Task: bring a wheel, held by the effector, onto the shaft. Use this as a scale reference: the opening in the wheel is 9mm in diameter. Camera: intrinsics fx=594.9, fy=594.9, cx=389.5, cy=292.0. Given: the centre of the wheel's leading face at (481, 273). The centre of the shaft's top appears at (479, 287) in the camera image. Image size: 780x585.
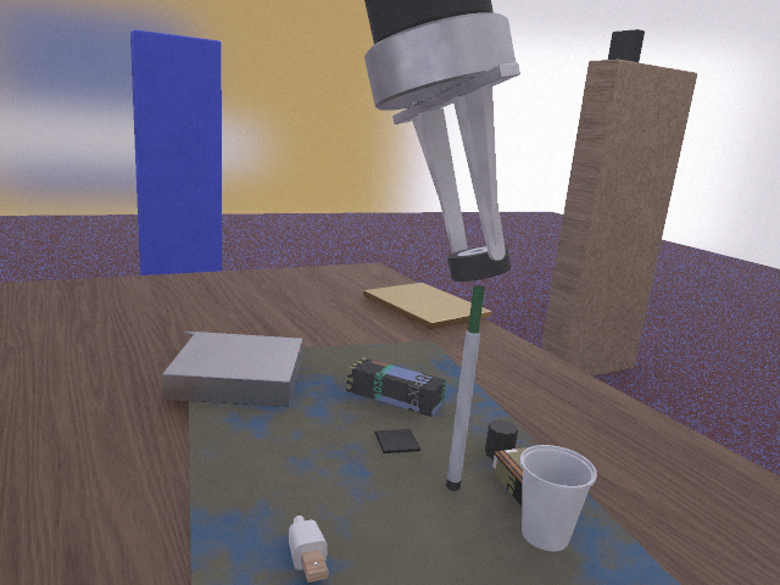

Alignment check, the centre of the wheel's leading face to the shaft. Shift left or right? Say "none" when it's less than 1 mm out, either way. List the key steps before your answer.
Bottom at (481, 273), shaft at (479, 287)
Gap along the axis ≈ 7.1 mm
Pushed straight on, it lands at (479, 285)
Its miss has a component of 0.6 px right
Scale that way ≈ 1.74 px/mm
Offset = 0.6 / 1.74 = 0.3 mm
Final answer: none
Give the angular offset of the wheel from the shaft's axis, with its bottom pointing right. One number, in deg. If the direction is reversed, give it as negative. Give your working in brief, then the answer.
Bottom at (481, 273)
10 mm back along its center line: (478, 257)
If it were straight, that would be at (483, 257)
The difference has a component of 5.5 px left
At about 1.76 px/mm, that's 5.5 / 1.76 = 3.1 mm
Its upper end leans asin(3.1 / 10) = 18° that way, so its bottom points right
Final answer: 18
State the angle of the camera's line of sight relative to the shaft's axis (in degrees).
75°
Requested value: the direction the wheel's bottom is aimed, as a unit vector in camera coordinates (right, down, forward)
[0.22, 0.96, 0.18]
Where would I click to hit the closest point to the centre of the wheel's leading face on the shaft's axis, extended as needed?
(480, 275)
